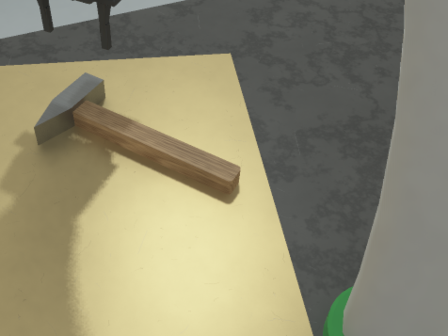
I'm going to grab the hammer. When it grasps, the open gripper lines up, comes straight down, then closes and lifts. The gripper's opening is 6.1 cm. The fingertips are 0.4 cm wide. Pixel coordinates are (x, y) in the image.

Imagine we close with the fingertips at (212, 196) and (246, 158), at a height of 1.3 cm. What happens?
It swings in the fingers, since they grip too far from its center of mass.
